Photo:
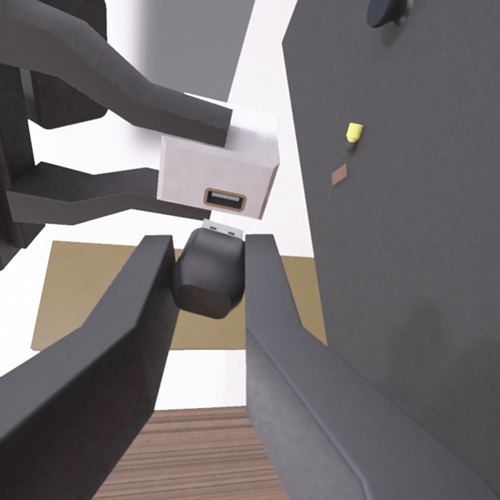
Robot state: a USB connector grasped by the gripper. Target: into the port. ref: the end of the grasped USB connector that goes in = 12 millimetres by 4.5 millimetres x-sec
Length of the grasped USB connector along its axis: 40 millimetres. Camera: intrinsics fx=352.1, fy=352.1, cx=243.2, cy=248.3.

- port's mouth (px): [224, 200]
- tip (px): [222, 230]
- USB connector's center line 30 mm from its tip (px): [209, 278]
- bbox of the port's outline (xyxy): [206, 190, 243, 209]
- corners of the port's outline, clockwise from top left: [208, 190], [243, 197], [240, 209], [206, 202]
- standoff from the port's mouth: 0.0222 m
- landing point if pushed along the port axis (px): [227, 192]

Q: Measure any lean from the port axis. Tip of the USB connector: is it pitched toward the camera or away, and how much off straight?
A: Away, 17°

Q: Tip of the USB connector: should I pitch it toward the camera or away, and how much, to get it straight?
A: Toward, 17°

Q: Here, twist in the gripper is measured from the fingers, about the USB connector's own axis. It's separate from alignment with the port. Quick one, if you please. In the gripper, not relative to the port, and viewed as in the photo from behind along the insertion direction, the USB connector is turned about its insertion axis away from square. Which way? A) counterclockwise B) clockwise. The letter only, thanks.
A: B

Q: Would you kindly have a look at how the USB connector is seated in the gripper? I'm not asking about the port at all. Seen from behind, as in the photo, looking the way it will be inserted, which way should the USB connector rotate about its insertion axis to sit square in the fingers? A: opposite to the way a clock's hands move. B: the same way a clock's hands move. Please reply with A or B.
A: A

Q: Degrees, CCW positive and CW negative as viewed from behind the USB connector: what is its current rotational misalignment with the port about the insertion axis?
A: -3°

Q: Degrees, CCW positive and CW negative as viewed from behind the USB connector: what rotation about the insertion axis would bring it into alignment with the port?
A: 3°

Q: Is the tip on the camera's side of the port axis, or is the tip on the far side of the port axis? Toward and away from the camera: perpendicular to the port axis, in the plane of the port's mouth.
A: camera's side

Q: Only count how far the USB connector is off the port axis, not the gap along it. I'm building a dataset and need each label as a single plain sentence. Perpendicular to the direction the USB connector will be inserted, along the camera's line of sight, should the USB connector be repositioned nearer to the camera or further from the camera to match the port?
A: It should be repositioned further from the camera.
